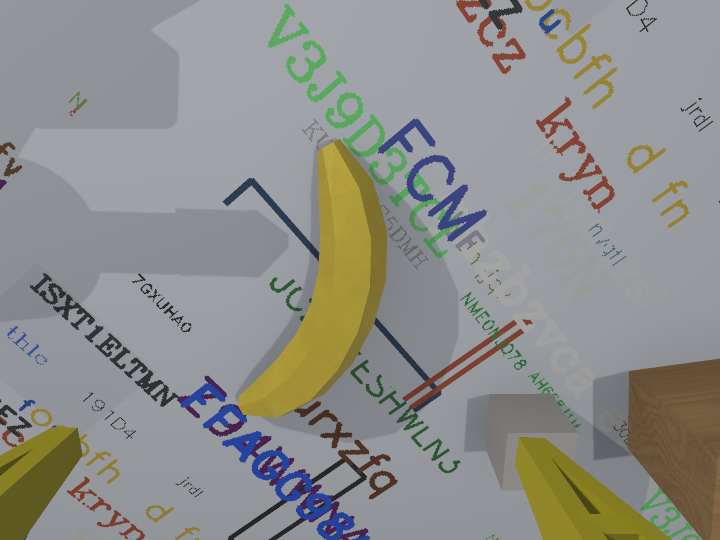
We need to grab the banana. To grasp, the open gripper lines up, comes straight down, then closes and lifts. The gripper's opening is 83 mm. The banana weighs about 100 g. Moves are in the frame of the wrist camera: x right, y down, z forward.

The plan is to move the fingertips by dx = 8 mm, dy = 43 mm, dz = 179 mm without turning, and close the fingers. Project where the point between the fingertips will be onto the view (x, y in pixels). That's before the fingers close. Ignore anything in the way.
[354, 403]

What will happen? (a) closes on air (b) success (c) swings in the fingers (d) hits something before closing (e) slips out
d

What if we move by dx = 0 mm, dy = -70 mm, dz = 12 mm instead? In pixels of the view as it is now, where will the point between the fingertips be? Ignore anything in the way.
[306, 98]

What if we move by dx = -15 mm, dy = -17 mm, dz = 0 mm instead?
[218, 357]

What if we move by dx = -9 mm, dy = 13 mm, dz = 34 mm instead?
[282, 444]
